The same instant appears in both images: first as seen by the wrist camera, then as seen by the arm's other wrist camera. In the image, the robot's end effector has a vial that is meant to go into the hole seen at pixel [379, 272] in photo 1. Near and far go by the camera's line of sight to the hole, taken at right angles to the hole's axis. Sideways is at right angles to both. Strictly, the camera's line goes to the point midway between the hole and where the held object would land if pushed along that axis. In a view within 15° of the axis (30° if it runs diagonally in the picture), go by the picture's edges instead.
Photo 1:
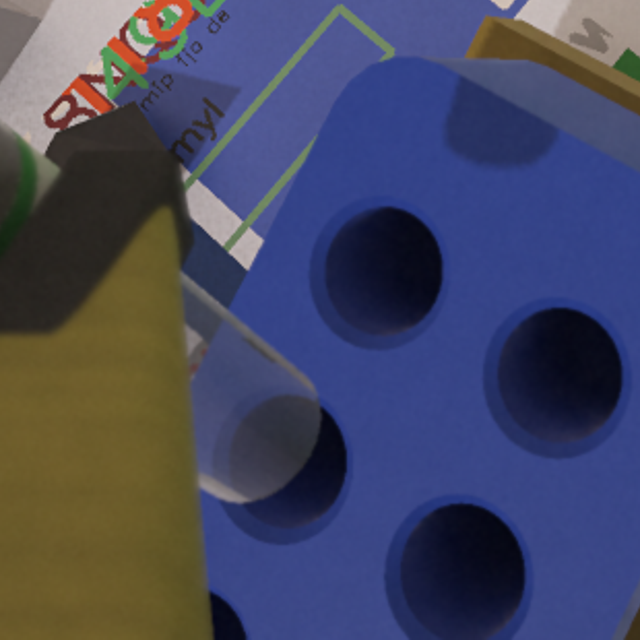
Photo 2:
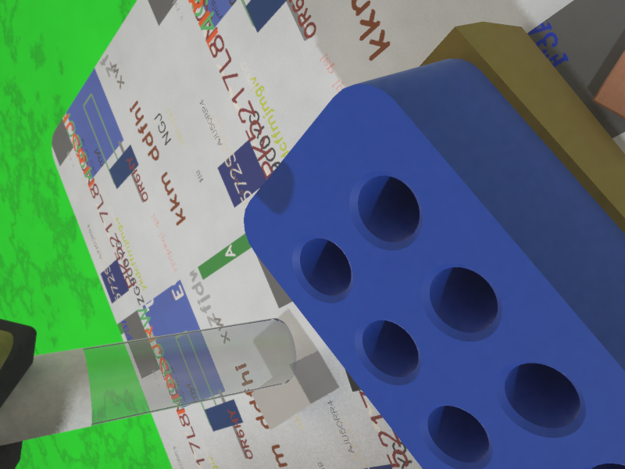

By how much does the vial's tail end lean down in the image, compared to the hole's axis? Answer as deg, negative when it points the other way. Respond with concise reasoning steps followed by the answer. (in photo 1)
Tip at (260,433)
30 mm back along its center line: (101,321)
If it were straight, that would be at (58,540)
The difference has a component of 184.8 px up in the image
At about 13.89 px/mm, that's 184.8 / 13.89 = 13.3 mm
Its tail end leans asin(13.3 / 30) = 26° that way, so its tip points down in the image
Answer: -26
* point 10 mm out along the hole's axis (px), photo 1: (341,285)
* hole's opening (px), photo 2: (321,269)
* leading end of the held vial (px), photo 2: (283,349)
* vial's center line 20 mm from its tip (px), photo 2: (178,369)
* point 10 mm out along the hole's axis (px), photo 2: (295,286)
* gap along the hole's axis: 27.8 mm
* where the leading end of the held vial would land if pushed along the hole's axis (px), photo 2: (360,290)
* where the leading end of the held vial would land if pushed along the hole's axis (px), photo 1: (379,370)
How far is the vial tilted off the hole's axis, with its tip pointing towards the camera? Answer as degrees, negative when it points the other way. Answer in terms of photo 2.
+16
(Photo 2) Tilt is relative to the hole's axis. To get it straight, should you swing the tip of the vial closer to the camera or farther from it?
farther
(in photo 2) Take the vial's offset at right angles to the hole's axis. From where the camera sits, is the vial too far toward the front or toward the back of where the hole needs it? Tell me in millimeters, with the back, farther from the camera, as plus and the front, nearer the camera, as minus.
-5.8 mm
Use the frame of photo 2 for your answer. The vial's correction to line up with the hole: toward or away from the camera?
Away
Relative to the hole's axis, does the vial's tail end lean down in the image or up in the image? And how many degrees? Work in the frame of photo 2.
24° up
